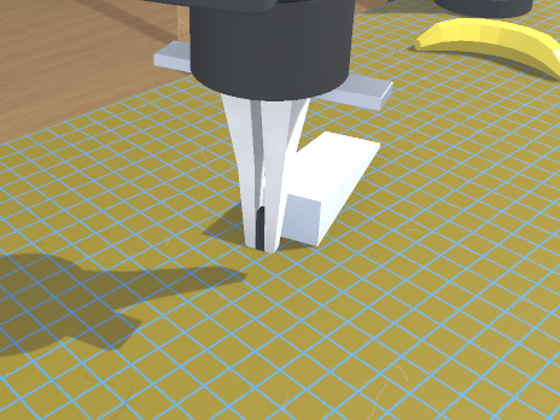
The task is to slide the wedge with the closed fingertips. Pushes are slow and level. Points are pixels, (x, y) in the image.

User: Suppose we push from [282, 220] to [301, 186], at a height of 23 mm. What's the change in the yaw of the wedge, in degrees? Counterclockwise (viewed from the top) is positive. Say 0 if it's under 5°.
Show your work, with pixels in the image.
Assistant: In the image, it goes mostly up.
The center of mass is at [313, 183]. Projected to the push's height, it's at [315, 163].
The push's line passes through the center of mass.
Pushing up, through the center of mass, slides it with almost no turn.
Answer: 0
